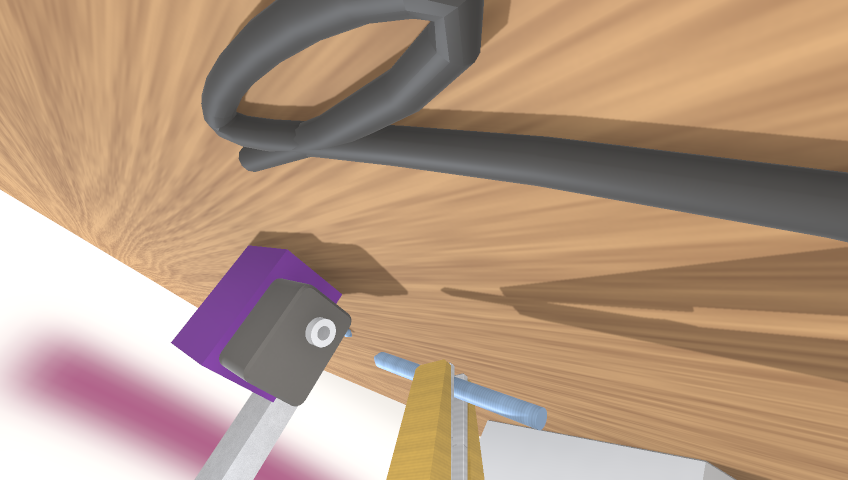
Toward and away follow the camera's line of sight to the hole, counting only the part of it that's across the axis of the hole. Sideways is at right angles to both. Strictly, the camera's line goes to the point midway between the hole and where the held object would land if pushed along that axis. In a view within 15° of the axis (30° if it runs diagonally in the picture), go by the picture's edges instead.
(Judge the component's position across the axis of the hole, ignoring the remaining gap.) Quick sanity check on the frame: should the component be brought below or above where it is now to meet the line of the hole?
Above
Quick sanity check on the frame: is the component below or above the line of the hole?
Below
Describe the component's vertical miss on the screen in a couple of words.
Too far down
